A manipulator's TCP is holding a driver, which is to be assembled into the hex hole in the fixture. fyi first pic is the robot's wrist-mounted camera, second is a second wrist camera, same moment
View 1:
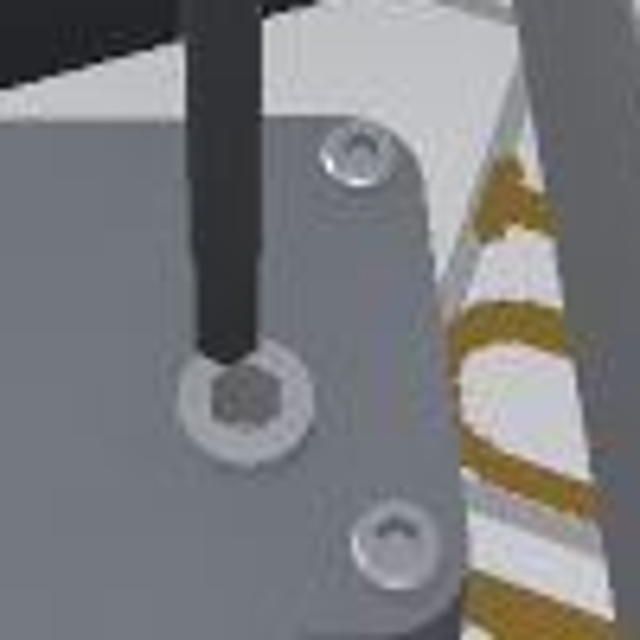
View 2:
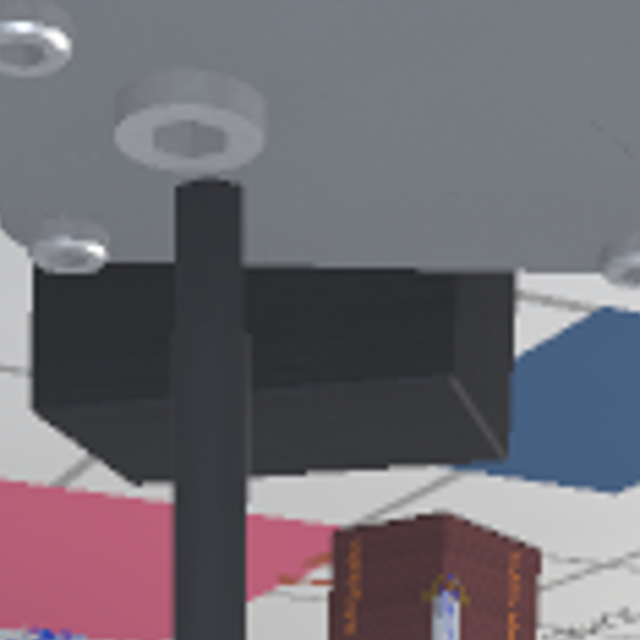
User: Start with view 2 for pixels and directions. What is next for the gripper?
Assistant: Move the driver 1.5 mm to the left and 3.5 mm toward the viewer. Then guide it straight in.
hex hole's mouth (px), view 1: [246, 397]
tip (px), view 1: [226, 338]
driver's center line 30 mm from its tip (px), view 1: [222, 50]
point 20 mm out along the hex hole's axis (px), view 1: [252, 210]
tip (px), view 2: [209, 190]
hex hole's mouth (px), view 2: [189, 139]
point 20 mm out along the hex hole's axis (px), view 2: [181, 436]
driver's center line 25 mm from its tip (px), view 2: [209, 549]
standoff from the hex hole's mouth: 1.9 mm
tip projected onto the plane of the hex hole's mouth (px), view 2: [210, 162]
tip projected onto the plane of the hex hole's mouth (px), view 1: [226, 355]
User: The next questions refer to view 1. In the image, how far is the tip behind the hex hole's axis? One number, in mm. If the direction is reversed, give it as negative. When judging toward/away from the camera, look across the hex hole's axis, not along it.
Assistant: 3.5
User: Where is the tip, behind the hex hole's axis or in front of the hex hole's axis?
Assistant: behind
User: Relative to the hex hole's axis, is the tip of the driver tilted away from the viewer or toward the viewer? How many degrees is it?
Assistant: 0°
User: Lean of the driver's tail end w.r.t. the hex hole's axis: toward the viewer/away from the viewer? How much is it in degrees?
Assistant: 0°
